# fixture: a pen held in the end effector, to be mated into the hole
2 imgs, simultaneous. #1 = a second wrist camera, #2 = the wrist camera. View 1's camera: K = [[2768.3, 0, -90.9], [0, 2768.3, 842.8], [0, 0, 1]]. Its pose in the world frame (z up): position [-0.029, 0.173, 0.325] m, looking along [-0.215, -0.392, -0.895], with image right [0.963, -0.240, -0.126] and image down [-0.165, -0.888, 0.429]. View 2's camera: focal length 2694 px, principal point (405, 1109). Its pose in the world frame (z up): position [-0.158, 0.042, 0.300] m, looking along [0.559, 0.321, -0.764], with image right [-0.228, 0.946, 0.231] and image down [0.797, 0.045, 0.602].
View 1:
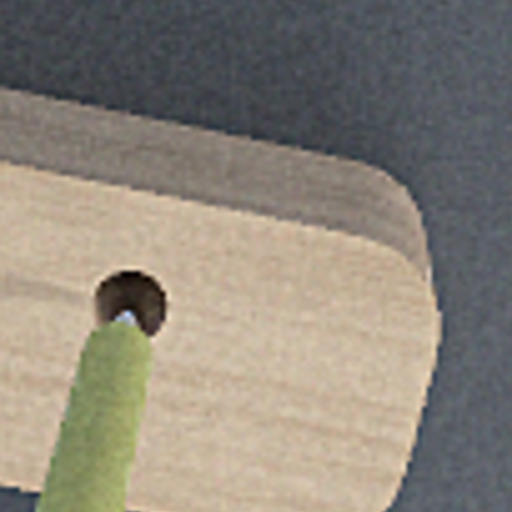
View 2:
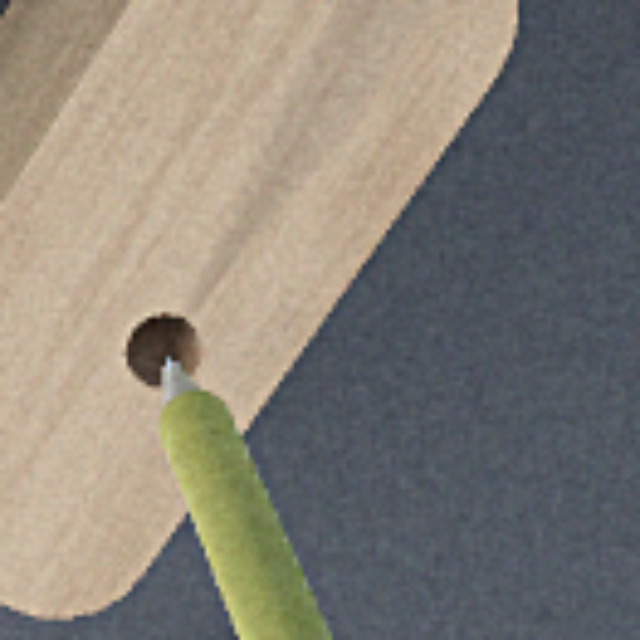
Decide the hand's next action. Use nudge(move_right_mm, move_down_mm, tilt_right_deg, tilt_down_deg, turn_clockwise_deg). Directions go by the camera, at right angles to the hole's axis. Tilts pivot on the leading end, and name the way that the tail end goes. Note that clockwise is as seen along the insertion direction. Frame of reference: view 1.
nudge(0.0, 0.0, 0, 0, 0)
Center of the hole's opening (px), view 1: (129, 307)
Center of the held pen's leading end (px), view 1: (127, 314)
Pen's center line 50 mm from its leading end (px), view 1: (91, 464)
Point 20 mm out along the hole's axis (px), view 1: (118, 359)
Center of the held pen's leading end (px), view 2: (168, 361)
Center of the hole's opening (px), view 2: (164, 351)
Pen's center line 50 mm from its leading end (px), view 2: (261, 580)
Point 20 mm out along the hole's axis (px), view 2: (197, 431)
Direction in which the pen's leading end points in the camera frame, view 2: [-0.23, -0.59, 0.77]
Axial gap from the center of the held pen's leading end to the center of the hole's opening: 2.8 mm
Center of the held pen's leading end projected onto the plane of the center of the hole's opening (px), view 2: (164, 351)
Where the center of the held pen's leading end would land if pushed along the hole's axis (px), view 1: (129, 307)
